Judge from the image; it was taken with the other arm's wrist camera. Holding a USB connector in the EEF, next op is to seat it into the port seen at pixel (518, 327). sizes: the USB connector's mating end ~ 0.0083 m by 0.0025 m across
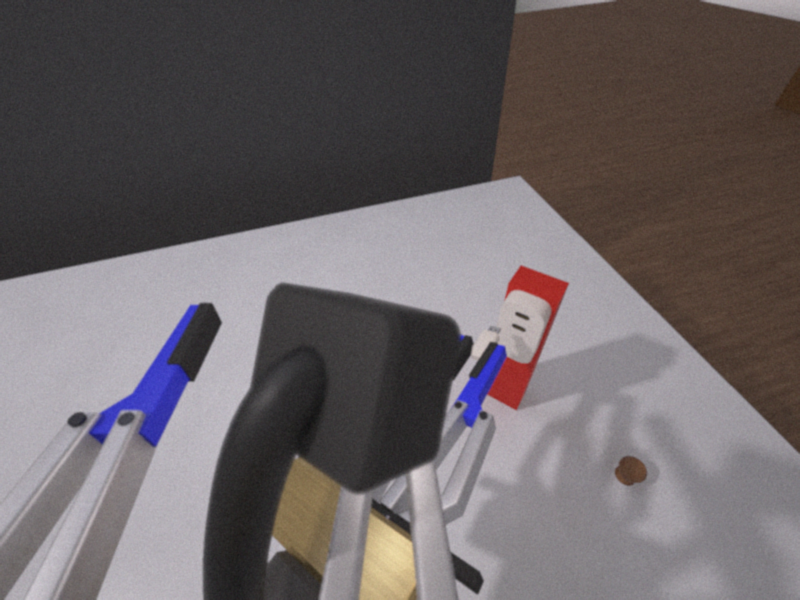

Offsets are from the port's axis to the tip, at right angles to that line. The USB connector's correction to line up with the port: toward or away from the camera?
Away
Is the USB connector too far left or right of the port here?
left
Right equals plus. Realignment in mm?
13.2 mm
